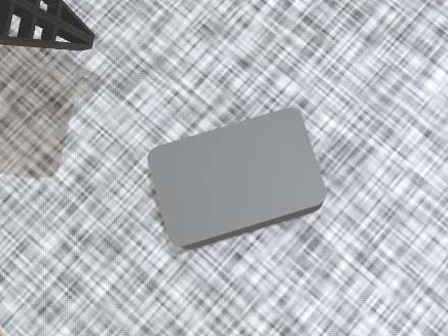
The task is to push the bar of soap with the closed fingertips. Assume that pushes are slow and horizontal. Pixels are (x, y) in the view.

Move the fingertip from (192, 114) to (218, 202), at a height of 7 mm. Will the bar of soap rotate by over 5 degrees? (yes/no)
yes
